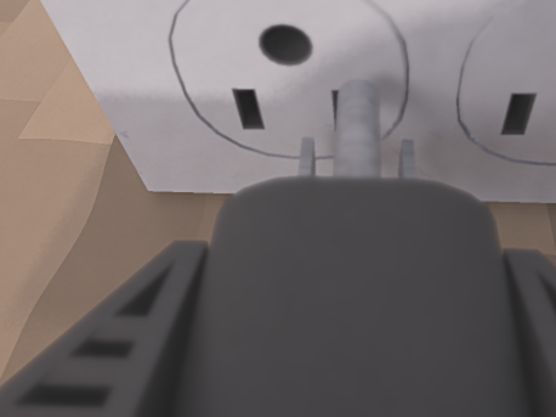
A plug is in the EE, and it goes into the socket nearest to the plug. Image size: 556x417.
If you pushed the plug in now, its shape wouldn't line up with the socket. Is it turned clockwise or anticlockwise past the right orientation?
It's turned clockwise past it.
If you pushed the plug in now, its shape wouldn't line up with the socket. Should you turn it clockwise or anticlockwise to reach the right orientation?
Turn it anticlockwise.
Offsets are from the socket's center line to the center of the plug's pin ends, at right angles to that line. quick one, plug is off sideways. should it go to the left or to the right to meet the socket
to the left
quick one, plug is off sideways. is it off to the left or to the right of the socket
to the right
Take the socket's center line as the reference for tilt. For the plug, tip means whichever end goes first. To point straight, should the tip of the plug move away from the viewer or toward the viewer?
toward
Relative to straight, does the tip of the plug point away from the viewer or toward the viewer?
away
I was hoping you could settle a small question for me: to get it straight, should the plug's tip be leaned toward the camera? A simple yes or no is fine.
Yes
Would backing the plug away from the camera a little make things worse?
Yes
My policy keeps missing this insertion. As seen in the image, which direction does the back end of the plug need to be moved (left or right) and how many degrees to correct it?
Left, 2 degrees
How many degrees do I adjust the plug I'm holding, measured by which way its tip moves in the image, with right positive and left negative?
2°
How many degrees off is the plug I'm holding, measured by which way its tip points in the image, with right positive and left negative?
-2°
